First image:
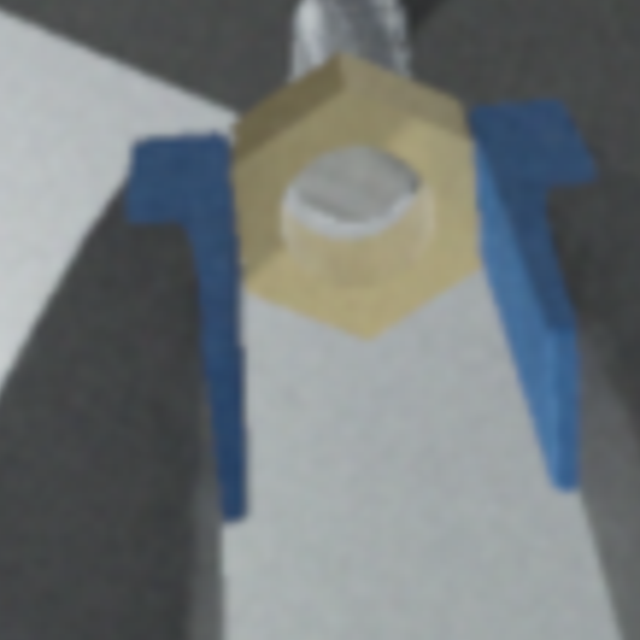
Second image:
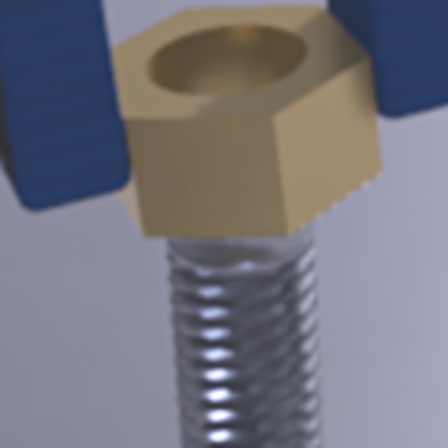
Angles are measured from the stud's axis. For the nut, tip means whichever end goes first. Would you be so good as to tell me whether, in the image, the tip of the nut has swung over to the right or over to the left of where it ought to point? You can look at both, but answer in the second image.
It has swung 4° over to the right.
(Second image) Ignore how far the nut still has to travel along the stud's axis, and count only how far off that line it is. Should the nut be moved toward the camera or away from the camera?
away from the camera
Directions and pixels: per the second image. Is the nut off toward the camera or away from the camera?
toward the camera
